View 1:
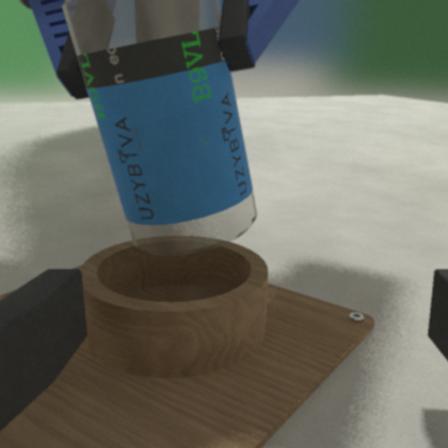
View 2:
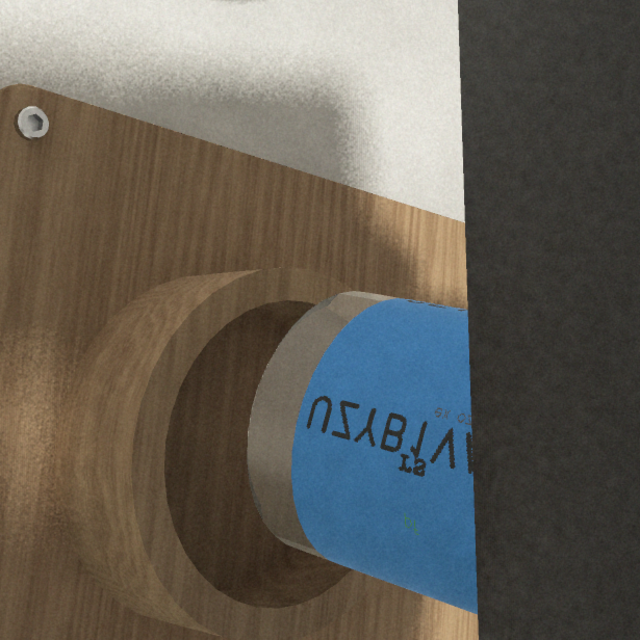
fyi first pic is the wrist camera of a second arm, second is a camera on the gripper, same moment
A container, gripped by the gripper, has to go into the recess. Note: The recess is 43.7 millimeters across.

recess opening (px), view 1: [175, 267]
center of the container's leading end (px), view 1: [196, 231]
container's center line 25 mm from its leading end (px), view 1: [175, 143]
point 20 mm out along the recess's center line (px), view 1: [174, 199]
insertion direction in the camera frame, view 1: [-0.03, 0.93, 0.38]
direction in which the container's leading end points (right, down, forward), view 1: [0.18, 0.90, 0.40]
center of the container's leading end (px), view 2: [330, 417]
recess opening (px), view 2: [293, 451]
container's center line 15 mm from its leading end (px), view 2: [418, 440]
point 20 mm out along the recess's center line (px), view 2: [392, 458]
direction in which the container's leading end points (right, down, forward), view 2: [-0.82, -0.11, 0.57]
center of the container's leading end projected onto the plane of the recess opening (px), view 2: [277, 414]
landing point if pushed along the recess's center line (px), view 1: [197, 267]
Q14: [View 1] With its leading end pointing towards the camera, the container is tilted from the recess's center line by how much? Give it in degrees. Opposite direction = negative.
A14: -1
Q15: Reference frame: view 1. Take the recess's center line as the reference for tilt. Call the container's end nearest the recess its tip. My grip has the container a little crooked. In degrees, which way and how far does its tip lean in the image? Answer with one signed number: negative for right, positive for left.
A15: -13°
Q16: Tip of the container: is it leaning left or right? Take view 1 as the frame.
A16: Right.
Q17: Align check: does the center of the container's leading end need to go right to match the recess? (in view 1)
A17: no
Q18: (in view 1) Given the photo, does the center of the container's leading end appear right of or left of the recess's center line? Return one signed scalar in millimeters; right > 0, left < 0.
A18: +6.1
